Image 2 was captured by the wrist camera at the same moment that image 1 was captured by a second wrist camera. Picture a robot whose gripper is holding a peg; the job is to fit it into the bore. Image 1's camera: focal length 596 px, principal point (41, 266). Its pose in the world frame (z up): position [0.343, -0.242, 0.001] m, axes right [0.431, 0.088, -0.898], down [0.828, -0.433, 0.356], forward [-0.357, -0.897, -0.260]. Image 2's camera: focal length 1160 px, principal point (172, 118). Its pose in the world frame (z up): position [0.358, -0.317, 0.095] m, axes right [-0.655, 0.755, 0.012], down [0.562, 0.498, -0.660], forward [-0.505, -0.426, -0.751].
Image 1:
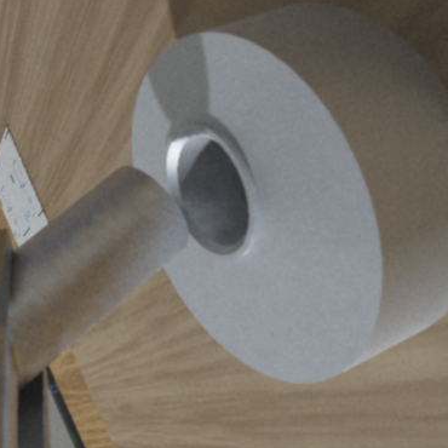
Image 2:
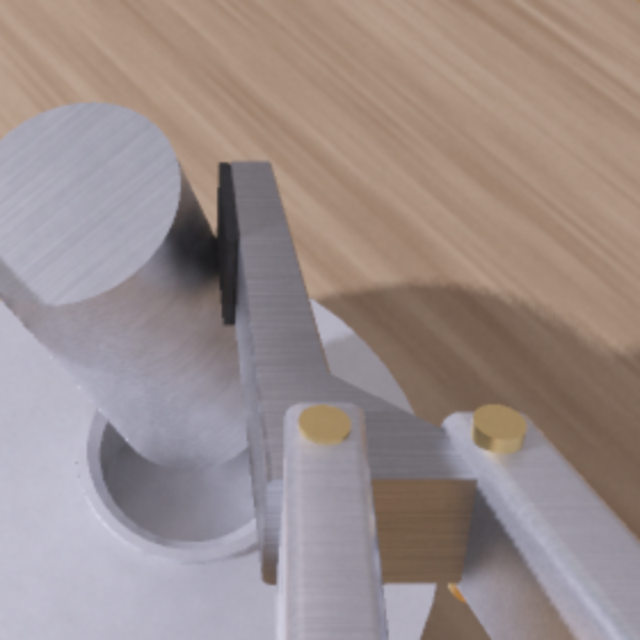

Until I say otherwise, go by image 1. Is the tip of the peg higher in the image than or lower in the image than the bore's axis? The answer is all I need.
higher
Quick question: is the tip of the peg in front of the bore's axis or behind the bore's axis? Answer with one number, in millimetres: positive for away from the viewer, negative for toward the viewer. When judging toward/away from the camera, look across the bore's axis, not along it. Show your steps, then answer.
Image 1: leading end at (149, 208), bore at (204, 194)
Image 2: leading end at (193, 385), bore at (190, 446)
Let g be the gap along the axis, d the offset away from image 1's camera, and s the offset downward in image 1
s ≈ -1.6 mm
In image 1 it looks 13.9 mm out along the axis: 0.85 g + 0.53 d = 13.9
In image 2 it looks 9.3 mm out along the axis: 0.43 g + 0.78 d - 0.45 s = 9.3
Solving: g = 14.5 mm, d = 3.0 mm
=> 3.0
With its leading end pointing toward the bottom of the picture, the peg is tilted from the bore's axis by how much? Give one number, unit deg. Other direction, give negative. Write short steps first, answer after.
Leading end at (149, 208)
30 mm back along its center line: (63, 280)
If it were straight, that would be at (45, 249)
The difference has a component of 35.6 px toward the bottom of the picture
At about 4.06 px/mm, that's 35.6 / 4.06 = 8.8 mm
Its back end leans asin(8.8 / 30) = 17° that way, so its leading end points toward the top of the picture
=> -17
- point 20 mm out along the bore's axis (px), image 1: (138, 220)
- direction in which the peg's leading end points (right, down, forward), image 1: [0.75, -0.61, 0.23]
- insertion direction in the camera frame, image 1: [0.90, -0.36, 0.26]
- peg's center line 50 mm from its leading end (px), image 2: (95, 238)
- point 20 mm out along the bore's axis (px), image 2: (193, 387)
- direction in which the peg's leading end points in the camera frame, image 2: [0.25, 0.54, 0.80]
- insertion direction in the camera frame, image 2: [-0.01, 0.66, 0.75]
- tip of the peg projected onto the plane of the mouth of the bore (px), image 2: (191, 428)
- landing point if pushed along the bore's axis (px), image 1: (196, 190)
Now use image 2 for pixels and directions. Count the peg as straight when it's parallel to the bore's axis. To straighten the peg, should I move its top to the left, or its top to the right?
Top to the right
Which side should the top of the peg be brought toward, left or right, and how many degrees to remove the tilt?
Right, 15°
